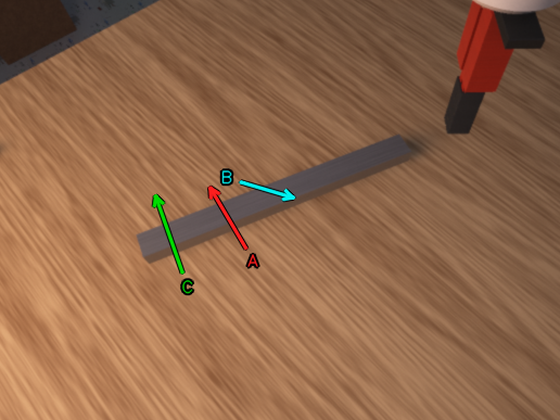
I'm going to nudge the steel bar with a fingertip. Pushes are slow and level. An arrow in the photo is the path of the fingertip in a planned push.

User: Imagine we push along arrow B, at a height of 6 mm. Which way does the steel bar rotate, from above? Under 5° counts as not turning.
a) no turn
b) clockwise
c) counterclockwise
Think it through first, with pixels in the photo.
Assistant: The push goes from [241, 182] to [293, 197].
In the photo, it goes mostly right.
The center of mass is at [281, 195].
The push's line passes through the center of mass.
Pushing right, through the center of mass, slides it with almost no turn.
Answer: a
